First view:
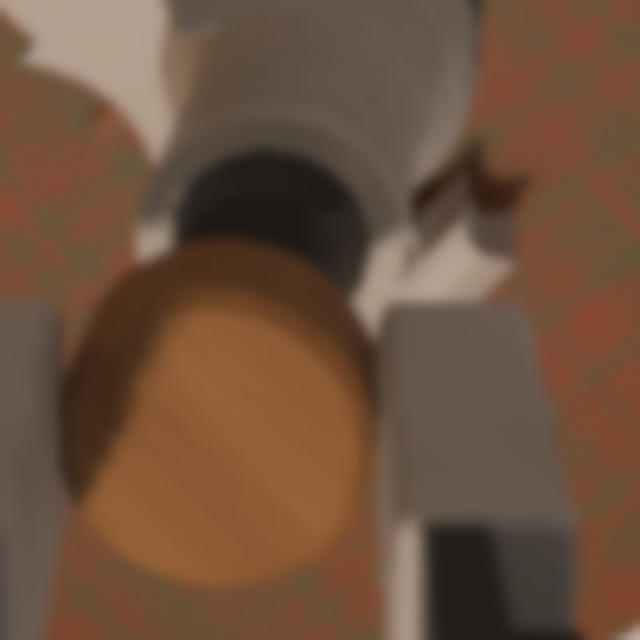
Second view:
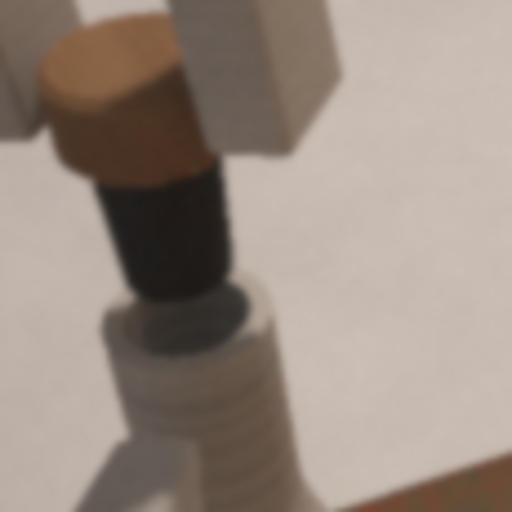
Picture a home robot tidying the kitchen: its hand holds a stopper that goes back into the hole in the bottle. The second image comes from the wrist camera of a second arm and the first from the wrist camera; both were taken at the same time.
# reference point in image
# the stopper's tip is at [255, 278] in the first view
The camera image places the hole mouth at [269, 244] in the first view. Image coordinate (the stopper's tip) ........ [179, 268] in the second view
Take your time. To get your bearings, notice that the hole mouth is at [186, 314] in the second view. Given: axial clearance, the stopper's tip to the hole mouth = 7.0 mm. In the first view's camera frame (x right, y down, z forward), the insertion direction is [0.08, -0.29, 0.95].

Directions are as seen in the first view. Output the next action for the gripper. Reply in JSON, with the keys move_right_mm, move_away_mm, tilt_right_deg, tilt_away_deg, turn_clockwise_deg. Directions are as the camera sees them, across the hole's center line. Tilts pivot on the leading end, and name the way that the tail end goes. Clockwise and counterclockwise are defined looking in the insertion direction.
{"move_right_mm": 0.4, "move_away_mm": -0.1, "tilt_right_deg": 0, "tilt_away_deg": 0, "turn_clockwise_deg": 0}
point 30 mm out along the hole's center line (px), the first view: [225, 411]
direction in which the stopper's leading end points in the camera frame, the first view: [0.08, -0.30, 0.95]
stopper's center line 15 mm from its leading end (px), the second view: [155, 158]
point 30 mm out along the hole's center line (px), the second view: [137, 94]
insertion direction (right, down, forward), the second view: [0.06, 0.77, 0.63]
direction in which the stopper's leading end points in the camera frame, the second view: [0.06, 0.78, 0.63]
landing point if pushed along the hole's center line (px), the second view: [189, 315]
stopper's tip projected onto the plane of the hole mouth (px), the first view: [264, 244]
